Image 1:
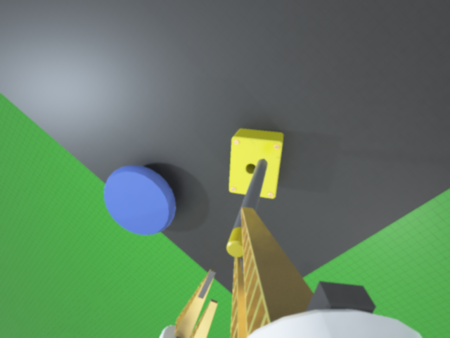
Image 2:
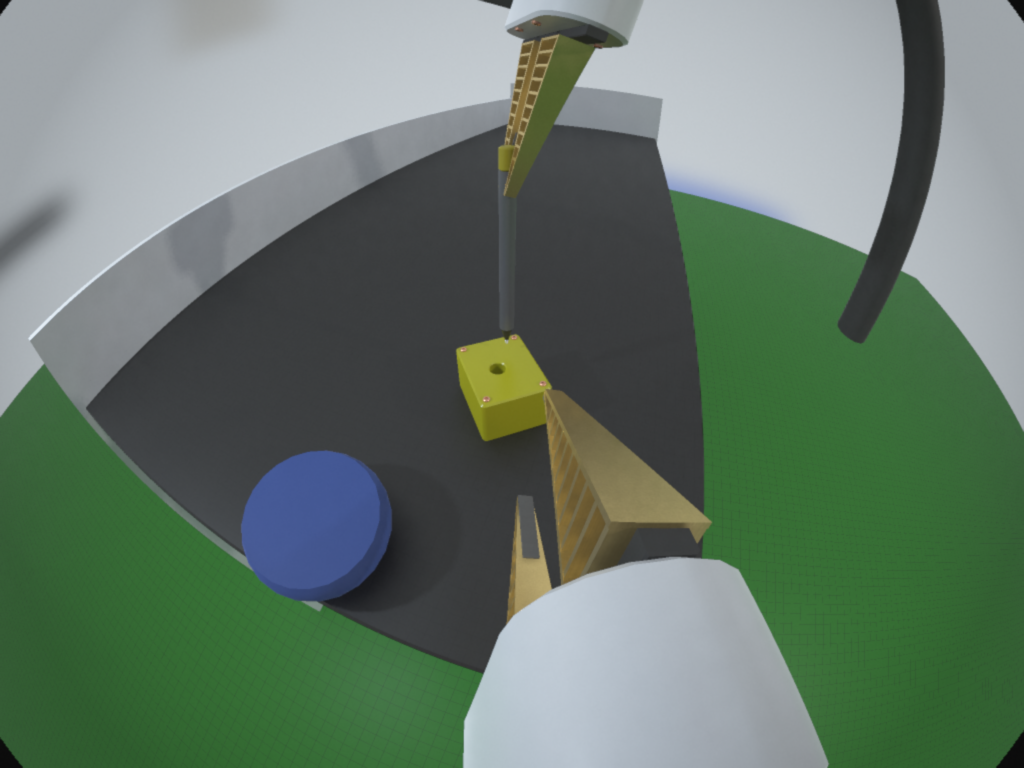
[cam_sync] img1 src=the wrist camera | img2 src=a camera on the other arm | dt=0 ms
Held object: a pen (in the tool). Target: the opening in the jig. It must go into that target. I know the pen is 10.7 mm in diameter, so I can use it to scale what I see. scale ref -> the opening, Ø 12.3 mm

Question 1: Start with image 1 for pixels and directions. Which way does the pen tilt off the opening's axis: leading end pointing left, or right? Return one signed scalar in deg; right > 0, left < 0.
0

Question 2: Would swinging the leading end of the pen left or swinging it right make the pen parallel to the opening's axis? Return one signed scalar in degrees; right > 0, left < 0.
0

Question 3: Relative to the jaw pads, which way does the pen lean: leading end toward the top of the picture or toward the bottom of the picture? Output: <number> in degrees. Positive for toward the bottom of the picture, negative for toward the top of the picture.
0

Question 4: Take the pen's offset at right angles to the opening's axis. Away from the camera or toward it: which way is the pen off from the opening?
toward
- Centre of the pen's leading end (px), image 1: (264, 158)
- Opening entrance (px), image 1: (251, 169)
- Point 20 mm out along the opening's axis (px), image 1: (248, 176)
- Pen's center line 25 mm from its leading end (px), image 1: (261, 167)
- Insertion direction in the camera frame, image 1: [0.24, -0.37, 0.90]
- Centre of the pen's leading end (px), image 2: (506, 343)
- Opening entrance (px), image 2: (497, 368)
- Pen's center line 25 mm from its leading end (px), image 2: (506, 316)
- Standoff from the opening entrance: 7 mm
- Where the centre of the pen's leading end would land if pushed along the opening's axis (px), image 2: (506, 350)
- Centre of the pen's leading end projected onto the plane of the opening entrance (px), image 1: (264, 156)
